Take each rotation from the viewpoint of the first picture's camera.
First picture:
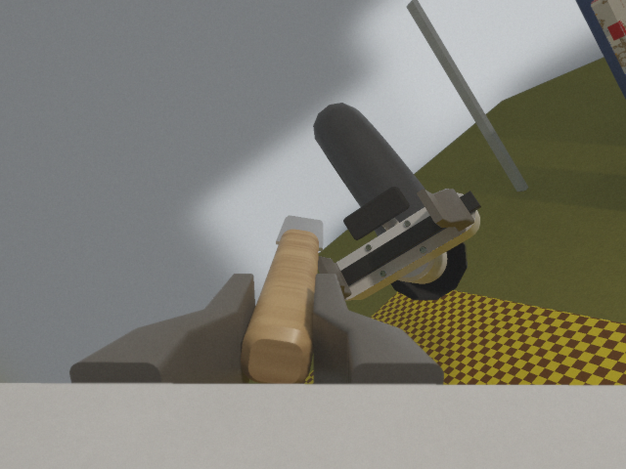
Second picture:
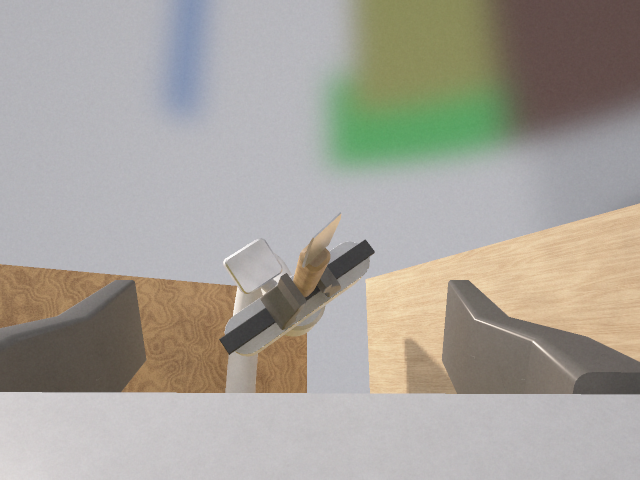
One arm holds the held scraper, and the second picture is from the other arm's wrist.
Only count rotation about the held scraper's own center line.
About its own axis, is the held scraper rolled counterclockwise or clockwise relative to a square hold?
clockwise

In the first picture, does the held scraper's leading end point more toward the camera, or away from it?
away
